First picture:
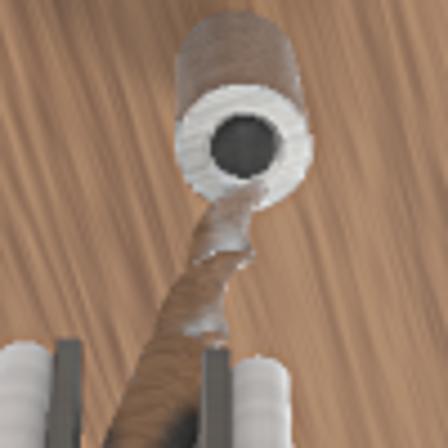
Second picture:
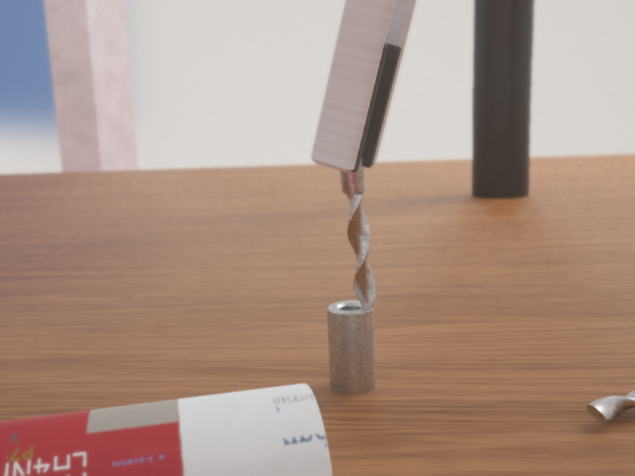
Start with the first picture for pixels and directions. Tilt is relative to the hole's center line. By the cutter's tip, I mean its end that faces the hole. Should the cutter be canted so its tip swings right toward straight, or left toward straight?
Left

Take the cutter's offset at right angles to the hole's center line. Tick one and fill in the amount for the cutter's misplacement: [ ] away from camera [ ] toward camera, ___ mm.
Away from camera, 5.2 mm

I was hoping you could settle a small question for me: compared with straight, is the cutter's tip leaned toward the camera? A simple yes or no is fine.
No

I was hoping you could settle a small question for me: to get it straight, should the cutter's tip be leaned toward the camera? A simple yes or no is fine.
Yes
